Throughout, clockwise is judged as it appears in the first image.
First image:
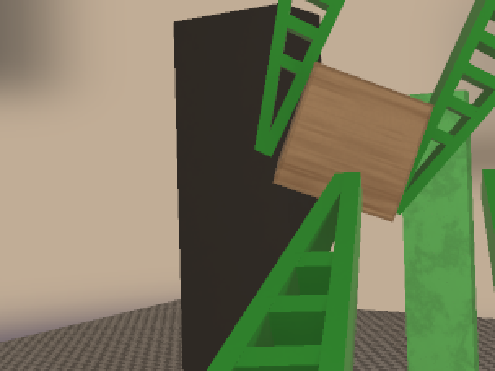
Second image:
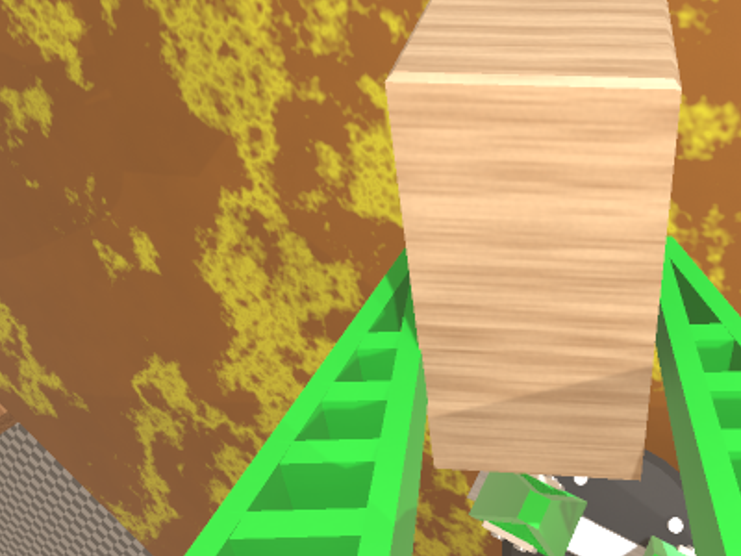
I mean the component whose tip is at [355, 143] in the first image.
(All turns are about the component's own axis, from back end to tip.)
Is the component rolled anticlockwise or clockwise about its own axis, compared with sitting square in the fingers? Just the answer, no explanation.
Anticlockwise
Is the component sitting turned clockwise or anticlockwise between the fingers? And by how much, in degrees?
Anticlockwise, 6°
